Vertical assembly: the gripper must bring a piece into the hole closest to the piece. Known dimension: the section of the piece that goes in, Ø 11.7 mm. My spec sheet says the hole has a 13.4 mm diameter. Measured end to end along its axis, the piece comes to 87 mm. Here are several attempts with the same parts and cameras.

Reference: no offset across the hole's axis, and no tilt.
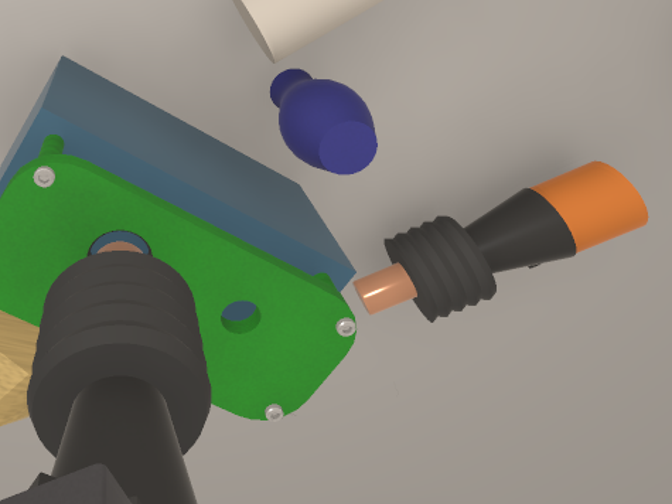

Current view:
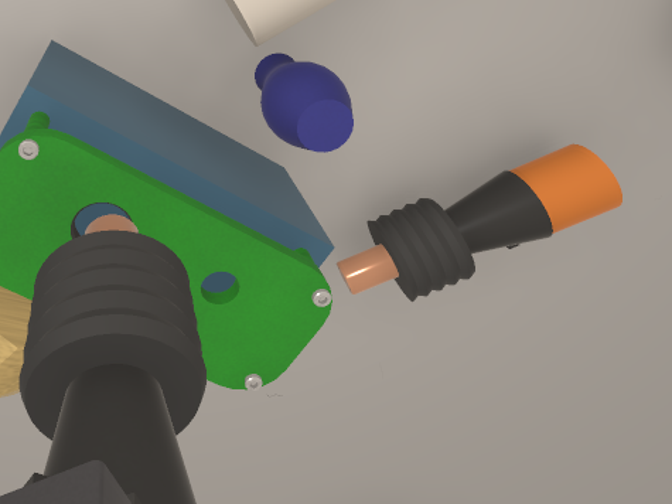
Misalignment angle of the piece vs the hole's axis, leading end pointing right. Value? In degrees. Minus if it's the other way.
-2
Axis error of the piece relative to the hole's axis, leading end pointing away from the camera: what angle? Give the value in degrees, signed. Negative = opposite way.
-6
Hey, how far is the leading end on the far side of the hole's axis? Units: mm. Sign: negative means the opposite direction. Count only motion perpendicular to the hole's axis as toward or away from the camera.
-4
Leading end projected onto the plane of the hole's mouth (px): [112, 216]

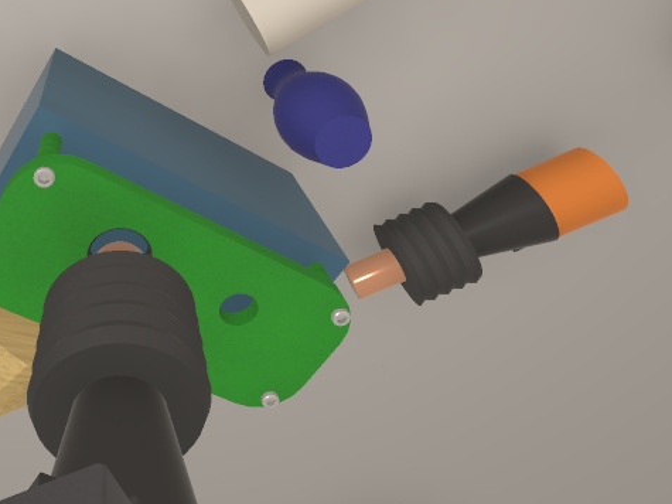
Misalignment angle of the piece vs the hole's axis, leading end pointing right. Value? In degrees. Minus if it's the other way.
2
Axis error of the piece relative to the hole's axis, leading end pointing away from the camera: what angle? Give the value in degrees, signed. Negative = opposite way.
2
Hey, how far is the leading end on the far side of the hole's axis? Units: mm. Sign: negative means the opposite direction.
0
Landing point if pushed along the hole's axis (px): [119, 255]
